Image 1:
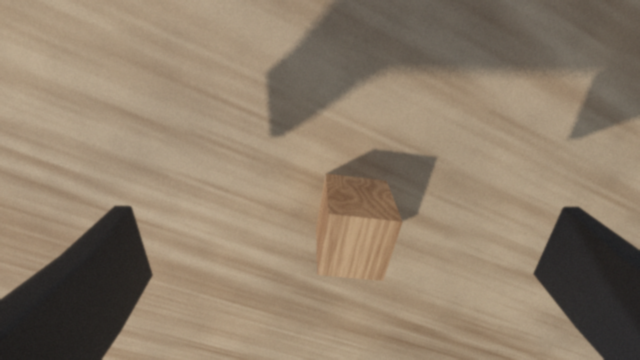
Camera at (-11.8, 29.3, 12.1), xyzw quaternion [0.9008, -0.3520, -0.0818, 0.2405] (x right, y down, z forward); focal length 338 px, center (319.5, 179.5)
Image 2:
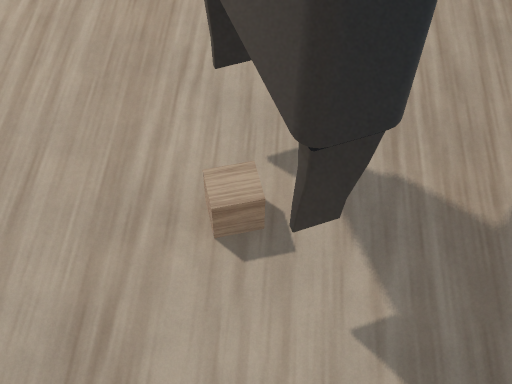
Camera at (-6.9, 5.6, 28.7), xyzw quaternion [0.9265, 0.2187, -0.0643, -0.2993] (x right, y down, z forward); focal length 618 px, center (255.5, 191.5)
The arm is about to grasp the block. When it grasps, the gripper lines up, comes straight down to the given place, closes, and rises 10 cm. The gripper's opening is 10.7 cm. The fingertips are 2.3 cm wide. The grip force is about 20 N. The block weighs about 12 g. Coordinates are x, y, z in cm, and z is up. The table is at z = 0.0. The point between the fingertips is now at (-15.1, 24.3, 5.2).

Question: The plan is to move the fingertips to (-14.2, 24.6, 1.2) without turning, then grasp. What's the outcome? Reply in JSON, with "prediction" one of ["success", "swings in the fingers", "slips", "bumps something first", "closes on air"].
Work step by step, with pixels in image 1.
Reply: Open fingertips: (201, 152) and (499, 153)
Their height above the table: 1.2 cm
Way in: clear.
Between the pads: nothing. They close 0.3 cm to the side of it.
Answer: {"prediction": "closes on air"}

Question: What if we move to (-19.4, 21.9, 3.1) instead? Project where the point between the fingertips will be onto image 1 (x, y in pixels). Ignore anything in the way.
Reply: (299, 303)

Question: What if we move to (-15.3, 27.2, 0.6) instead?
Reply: (279, 115)

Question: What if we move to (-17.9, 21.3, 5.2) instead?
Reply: (341, 341)

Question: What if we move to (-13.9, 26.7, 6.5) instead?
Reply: (323, 187)

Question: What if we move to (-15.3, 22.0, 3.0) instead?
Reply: (379, 242)

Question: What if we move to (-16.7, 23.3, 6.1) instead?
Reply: (330, 319)

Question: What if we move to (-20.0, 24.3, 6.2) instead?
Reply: (219, 358)
